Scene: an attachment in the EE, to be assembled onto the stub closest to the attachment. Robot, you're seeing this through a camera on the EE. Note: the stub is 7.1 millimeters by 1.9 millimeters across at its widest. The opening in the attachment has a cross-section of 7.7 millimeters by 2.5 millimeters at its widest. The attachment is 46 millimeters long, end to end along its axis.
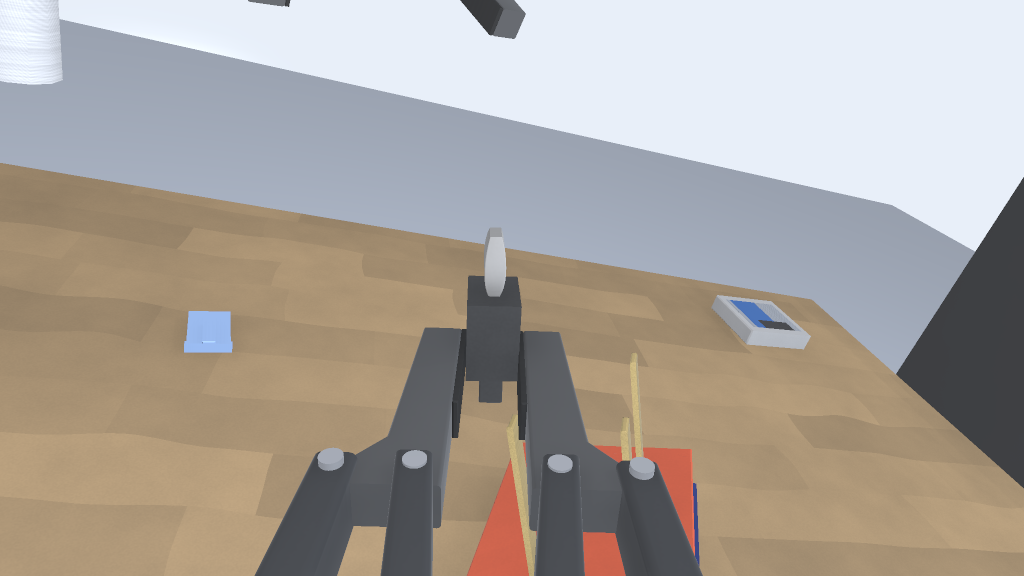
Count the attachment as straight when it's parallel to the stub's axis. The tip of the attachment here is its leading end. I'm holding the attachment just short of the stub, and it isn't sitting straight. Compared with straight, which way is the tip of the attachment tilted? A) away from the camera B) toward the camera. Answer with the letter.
A

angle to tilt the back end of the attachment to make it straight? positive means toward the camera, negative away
-3.1°

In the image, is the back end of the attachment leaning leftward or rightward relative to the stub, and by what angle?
Rightward, 9.7°

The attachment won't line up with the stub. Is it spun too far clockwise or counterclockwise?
It's spun 16.2° too far counterclockwise.

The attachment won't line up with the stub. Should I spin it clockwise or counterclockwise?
Spin it 16.2° clockwise.

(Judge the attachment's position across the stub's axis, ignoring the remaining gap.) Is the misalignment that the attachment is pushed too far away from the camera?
No

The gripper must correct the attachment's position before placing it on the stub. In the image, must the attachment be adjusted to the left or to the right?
To the right
